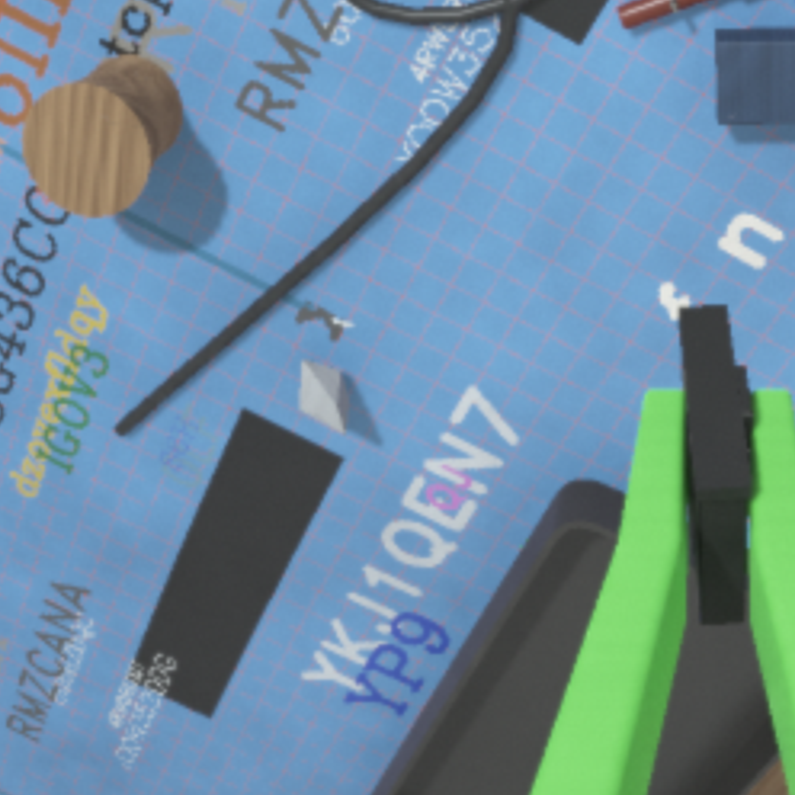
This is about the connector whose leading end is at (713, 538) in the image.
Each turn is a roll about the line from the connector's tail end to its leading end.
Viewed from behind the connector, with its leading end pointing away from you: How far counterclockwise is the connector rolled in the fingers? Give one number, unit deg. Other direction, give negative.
5
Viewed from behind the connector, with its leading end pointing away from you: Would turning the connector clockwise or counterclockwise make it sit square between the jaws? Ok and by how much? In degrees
Clockwise, 5°
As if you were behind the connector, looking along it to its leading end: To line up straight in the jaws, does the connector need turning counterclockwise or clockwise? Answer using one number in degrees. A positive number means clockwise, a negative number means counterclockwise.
5
